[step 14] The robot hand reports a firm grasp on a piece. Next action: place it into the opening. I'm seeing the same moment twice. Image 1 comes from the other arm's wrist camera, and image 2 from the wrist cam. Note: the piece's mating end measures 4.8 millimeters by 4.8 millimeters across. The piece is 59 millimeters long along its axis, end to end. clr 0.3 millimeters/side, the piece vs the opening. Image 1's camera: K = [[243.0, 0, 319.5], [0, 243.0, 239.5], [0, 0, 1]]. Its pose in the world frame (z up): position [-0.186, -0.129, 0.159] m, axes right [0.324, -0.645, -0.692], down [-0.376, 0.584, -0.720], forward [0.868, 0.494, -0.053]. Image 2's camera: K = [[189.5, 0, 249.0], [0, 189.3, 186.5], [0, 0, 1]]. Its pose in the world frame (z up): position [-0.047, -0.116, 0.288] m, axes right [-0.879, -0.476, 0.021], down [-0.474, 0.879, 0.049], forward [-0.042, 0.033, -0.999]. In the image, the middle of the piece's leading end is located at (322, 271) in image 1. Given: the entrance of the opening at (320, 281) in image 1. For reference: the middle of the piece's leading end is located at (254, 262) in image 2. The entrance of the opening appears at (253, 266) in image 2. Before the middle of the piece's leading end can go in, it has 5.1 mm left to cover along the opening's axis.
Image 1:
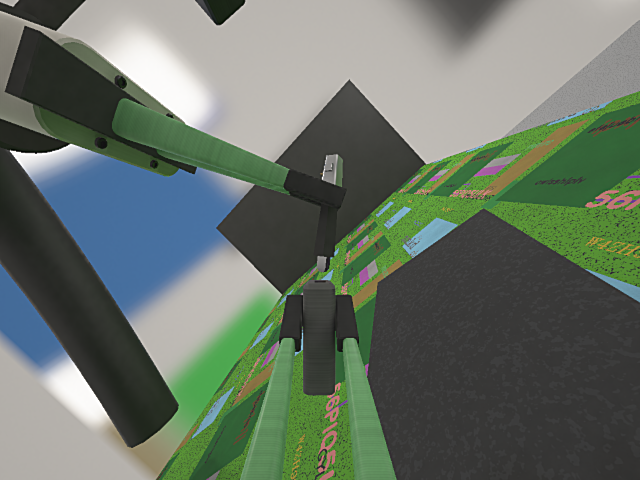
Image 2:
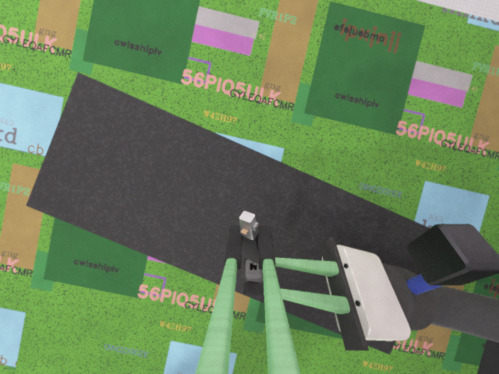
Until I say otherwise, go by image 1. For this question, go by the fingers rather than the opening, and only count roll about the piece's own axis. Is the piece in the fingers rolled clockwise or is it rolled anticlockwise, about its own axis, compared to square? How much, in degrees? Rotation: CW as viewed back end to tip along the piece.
Hard to tell from this view: probably between 59 degrees clockwise and 19 degrees clockwise. A closer look or another angle would help.
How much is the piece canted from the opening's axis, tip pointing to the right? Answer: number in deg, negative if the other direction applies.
-6
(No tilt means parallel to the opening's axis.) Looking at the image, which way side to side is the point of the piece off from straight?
Left
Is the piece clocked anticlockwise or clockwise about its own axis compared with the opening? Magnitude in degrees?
Hard to tell from this view: probably between 61 degrees clockwise and 22 degrees clockwise. I'd look again from closer, or from another side.
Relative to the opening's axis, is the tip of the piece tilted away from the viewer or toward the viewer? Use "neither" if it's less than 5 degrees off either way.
neither
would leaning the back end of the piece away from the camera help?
no
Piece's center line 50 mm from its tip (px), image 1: (332, 174)
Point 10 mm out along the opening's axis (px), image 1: (320, 261)
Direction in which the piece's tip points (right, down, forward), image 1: [-0.11, 0.99, -0.06]
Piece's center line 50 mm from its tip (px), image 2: (248, 225)
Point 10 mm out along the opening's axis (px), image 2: (253, 262)
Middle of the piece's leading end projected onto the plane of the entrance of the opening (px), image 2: (254, 264)
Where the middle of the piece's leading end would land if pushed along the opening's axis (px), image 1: (322, 281)
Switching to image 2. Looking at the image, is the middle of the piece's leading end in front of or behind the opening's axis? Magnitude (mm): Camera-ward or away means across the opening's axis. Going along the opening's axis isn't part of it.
Behind, 1.2 mm
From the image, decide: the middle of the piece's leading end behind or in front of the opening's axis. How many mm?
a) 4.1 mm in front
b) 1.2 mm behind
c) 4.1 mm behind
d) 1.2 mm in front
b
